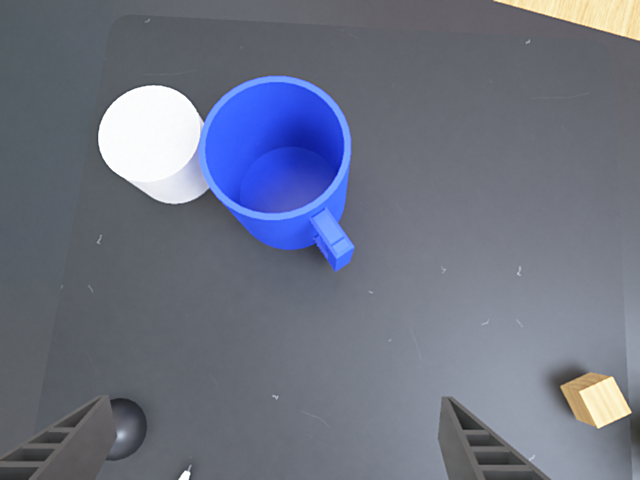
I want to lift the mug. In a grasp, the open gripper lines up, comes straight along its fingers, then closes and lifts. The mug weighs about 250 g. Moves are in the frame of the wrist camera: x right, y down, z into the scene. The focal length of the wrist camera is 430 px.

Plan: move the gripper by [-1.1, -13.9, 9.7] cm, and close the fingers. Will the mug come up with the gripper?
No

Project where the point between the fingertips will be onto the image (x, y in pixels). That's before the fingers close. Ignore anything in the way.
[273, 75]

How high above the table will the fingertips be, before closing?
11.5 cm
